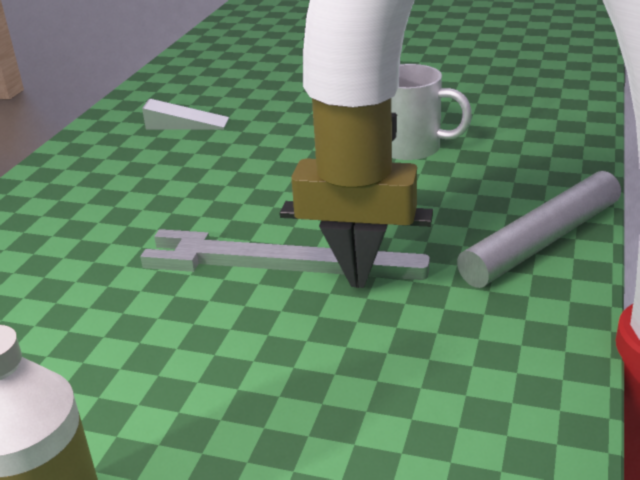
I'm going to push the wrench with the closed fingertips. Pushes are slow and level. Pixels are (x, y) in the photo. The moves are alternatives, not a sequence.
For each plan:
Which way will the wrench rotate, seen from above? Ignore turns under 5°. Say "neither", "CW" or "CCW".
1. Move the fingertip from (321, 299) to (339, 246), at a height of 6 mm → CCW
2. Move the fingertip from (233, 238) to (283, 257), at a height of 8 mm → neither
